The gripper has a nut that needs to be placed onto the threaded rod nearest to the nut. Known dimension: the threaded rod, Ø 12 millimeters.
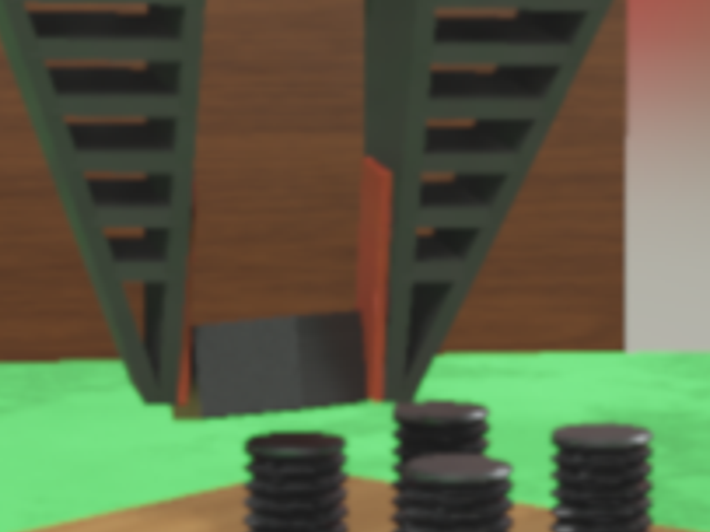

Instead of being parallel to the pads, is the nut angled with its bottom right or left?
Right
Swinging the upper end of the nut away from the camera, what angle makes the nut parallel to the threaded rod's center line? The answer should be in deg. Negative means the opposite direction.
-9
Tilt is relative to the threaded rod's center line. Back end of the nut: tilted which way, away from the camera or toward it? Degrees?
Away from the camera, 9°
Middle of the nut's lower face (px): (270, 413)
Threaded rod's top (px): (295, 438)
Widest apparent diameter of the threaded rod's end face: 105 px
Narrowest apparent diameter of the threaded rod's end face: 19 px
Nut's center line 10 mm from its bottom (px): (261, 321)
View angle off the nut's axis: 89°
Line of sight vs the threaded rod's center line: 80°
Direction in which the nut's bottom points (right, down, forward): [0.10, 0.99, -0.12]
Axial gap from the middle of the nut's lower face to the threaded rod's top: 0.0028 m
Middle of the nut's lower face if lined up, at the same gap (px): (295, 413)
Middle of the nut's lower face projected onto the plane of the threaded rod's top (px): (270, 439)
